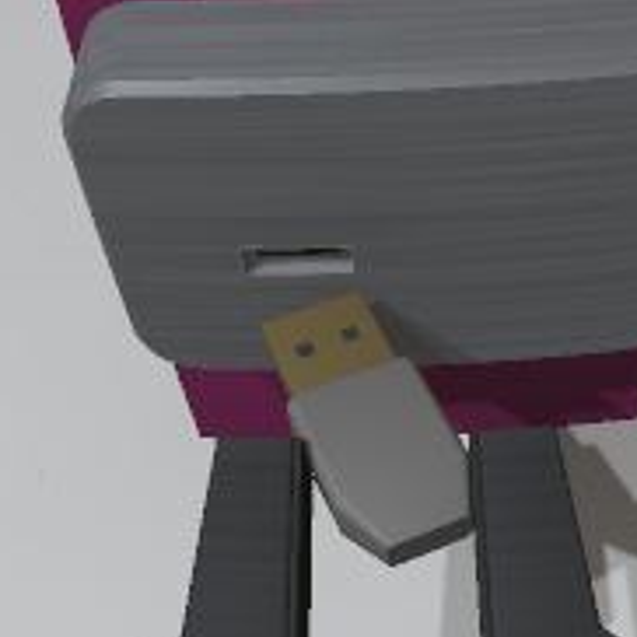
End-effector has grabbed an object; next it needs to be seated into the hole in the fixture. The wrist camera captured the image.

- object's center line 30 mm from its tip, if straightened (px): x=303, y=551
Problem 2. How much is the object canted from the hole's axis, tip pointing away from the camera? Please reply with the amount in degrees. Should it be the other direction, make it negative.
5
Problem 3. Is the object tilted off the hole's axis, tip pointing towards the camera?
no
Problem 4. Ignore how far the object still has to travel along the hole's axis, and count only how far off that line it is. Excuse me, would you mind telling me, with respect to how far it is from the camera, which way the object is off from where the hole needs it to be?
Too far from the camera
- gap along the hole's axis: 4 mm
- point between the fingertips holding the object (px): x=388, y=457
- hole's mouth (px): x=297, y=261
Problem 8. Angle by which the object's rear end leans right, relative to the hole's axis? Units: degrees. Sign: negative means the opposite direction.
22
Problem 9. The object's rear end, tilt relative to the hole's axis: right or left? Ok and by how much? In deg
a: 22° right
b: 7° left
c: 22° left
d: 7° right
a
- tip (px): x=311, y=316
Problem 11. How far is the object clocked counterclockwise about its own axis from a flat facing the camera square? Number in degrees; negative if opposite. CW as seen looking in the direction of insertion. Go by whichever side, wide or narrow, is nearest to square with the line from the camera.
-9
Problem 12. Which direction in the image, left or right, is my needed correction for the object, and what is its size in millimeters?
Left, 2 mm
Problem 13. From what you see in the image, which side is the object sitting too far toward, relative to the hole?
The right
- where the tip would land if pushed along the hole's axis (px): x=312, y=291
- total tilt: 23°
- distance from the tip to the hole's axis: 6 mm
